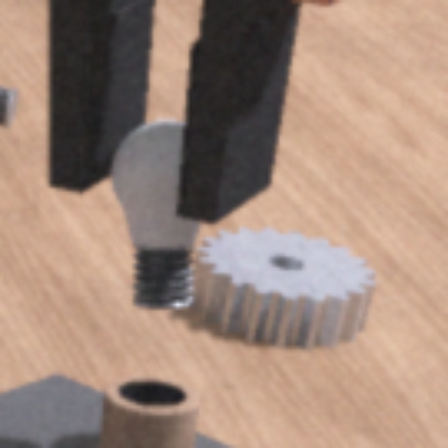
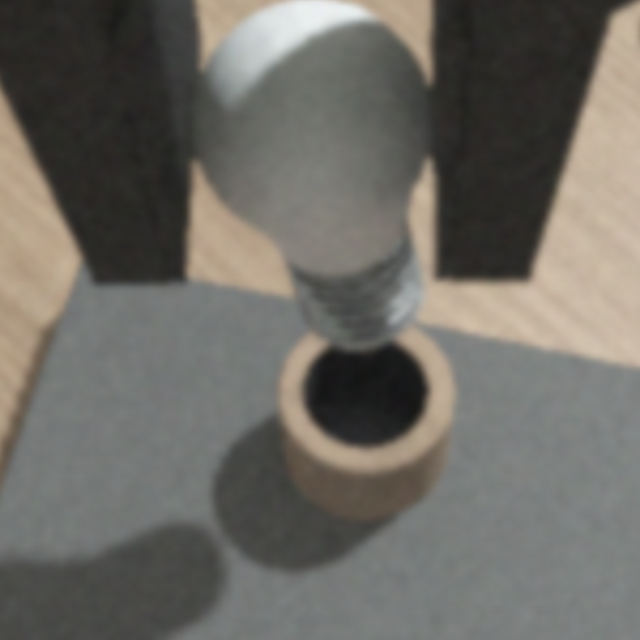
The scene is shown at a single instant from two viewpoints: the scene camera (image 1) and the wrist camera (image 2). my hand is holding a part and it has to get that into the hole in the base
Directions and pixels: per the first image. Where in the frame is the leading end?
[162, 304]
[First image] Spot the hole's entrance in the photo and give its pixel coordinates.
[152, 393]
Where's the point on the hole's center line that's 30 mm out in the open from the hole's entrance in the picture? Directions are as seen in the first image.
[169, 247]
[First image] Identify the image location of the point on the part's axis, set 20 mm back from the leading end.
[164, 199]
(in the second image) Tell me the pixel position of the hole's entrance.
[365, 390]
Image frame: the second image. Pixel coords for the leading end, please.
[363, 300]
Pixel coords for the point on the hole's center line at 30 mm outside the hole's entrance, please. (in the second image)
[362, 235]
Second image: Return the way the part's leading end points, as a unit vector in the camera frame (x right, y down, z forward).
[0.16, 0.47, 0.87]
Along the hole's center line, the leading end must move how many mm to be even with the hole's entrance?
18.7 mm
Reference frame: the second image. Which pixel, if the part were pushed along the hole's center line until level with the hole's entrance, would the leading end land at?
[365, 390]
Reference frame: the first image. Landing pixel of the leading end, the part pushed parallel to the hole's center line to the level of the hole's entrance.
[152, 393]
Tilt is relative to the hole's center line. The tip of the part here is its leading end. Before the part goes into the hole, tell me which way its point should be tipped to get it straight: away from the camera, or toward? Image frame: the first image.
Away
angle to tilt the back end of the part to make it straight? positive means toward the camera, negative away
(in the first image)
+10°
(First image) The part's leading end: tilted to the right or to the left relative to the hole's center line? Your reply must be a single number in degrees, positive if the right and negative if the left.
5
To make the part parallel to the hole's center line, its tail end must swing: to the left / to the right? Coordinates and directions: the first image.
Right
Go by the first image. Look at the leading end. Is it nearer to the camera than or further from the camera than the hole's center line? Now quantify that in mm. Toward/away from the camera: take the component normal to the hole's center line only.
0.0 mm
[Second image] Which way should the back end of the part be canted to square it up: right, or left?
It should be canted right.
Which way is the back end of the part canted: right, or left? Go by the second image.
It's canted left.
